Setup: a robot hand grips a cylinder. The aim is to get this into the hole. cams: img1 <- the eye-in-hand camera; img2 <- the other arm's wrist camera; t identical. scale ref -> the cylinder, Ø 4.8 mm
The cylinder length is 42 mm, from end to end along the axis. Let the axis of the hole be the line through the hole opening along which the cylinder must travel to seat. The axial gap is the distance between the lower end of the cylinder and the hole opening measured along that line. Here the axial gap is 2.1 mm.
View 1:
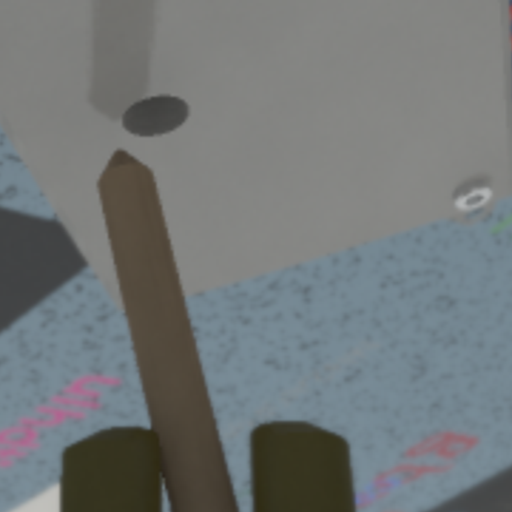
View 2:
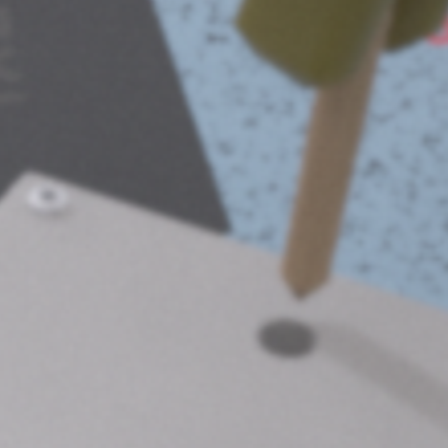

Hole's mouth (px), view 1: (155, 116)
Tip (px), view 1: (119, 152)
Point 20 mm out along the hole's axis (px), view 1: (205, 323)
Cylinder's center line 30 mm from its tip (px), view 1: (196, 477)
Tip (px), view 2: (299, 297)
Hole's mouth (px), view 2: (287, 338)
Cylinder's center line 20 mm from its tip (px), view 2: (337, 120)
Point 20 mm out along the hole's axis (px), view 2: (320, 161)
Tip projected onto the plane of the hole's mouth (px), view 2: (296, 313)
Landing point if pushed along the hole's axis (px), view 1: (115, 133)

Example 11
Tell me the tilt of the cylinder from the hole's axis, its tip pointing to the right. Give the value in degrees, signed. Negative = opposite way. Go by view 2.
-0.9

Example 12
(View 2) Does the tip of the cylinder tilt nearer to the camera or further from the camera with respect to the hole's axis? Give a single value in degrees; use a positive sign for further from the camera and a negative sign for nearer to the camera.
1.3

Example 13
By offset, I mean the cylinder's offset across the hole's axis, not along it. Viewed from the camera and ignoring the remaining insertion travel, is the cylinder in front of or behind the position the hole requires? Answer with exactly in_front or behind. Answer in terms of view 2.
behind

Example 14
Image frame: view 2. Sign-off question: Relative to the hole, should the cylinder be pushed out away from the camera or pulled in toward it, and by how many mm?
In toward the camera, 3.9 mm

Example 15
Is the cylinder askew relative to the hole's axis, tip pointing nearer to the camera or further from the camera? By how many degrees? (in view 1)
Further, 1.4°

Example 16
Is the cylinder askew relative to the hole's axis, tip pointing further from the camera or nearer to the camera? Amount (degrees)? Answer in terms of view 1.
Further, 1.4°
